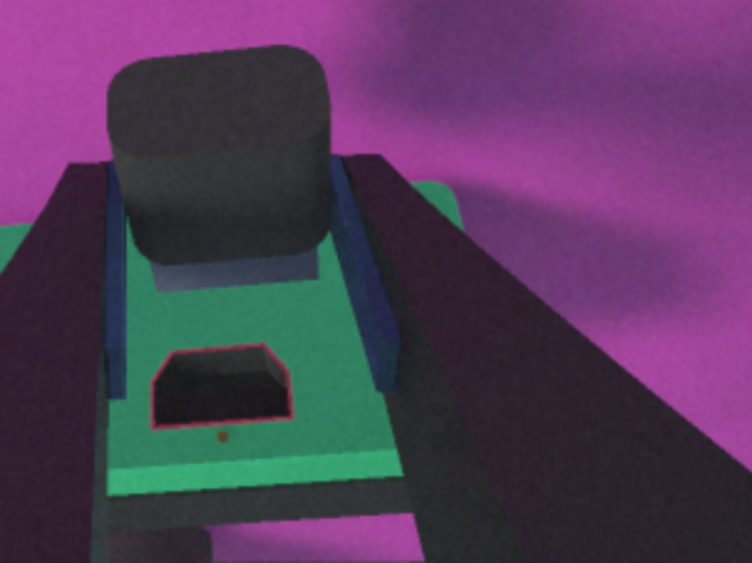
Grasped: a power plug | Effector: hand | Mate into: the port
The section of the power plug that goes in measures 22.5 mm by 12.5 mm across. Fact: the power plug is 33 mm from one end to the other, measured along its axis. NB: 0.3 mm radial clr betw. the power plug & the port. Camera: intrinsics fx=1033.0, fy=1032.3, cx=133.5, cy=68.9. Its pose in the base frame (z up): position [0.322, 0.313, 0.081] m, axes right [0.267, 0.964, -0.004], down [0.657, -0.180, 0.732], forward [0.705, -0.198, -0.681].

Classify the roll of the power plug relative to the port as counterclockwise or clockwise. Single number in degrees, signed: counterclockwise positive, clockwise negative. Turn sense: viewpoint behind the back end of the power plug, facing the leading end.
1.1
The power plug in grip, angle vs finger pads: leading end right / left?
right
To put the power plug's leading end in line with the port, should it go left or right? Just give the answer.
left
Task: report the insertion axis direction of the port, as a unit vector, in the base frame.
[1.00, -0.08, 0.00]
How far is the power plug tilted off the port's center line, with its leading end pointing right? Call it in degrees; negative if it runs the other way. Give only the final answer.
-3.0
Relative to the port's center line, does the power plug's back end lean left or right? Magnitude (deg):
3.0° right
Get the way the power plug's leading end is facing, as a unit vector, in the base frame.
[0.99, -0.14, 0.00]
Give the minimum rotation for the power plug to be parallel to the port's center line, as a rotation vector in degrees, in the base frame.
[0, 0, 3]
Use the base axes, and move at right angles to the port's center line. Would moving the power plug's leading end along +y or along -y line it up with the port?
-y
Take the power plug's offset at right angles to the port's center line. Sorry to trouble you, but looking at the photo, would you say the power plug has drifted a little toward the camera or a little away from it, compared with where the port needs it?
toward
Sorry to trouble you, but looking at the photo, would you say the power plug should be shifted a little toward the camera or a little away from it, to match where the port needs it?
away
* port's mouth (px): [219, 384]
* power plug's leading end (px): [233, 249]
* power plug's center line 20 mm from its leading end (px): [223, 164]
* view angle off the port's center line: 26.4°
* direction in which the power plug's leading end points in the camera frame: [0.13, 0.68, 0.73]
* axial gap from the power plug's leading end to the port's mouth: 42.6 mm
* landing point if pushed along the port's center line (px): [261, 383]
